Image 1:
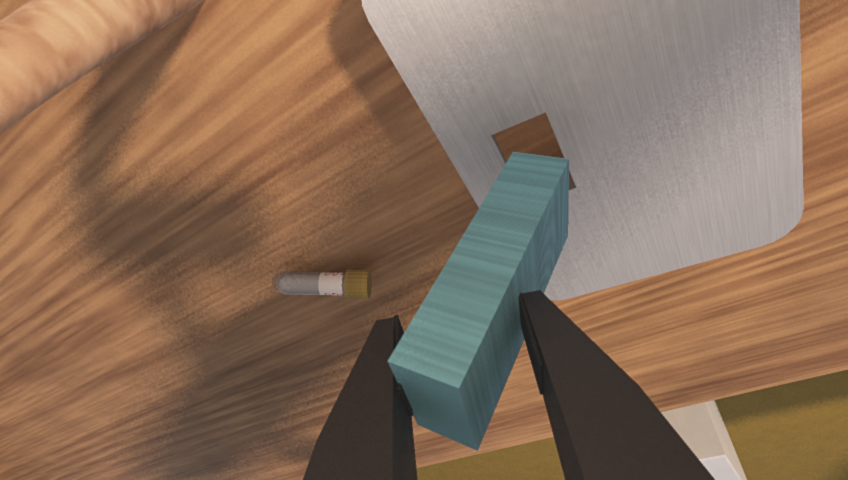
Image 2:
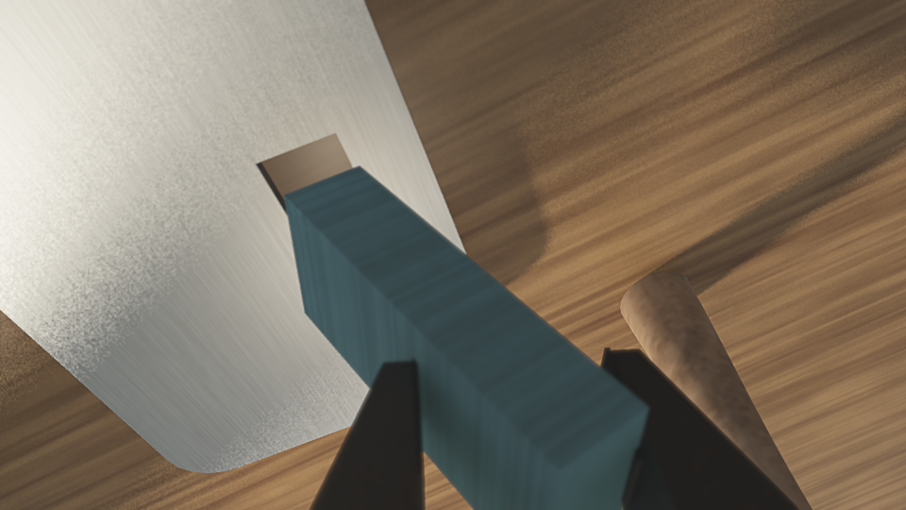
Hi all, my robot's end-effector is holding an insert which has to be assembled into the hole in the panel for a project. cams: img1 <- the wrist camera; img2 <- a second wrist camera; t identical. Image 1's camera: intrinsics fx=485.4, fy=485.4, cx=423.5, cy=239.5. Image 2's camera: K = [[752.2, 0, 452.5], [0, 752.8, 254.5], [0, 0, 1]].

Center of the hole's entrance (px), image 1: [535, 162]
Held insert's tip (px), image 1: [541, 195]
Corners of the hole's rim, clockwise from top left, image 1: [490, 135], [545, 112], [576, 187], [526, 205]
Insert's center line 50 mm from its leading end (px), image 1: [478, 322]
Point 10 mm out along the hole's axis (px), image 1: [538, 180]
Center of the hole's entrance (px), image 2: [326, 204]
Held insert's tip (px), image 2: [331, 242]
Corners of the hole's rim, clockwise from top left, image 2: [255, 163], [335, 132], [389, 240], [318, 266]
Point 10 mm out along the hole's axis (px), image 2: [330, 232]
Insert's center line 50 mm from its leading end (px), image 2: [484, 395]
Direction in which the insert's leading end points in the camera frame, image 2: [-0.60, -0.51, 0.61]
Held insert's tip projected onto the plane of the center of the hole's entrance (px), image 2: [324, 197]
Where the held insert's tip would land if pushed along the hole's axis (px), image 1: [536, 166]
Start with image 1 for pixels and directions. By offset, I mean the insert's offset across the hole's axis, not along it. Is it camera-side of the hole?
No.
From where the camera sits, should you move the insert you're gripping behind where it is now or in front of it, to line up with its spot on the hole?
In front
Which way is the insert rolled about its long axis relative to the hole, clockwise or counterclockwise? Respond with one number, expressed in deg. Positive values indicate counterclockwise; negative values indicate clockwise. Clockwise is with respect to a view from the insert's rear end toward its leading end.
-18
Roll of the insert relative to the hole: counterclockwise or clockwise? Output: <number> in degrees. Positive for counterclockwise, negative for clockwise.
-18
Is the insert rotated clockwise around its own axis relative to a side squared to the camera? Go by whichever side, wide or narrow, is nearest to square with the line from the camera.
No
